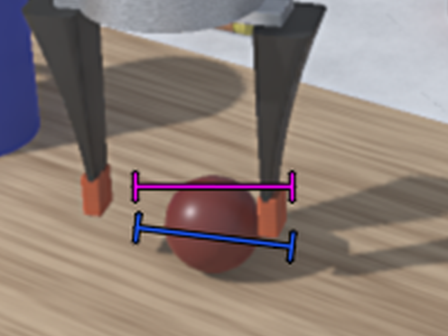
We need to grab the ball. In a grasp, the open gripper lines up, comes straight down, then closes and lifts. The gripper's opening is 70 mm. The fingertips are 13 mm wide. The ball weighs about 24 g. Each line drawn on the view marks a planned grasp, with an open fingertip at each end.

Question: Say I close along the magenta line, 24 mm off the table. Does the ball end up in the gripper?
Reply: No
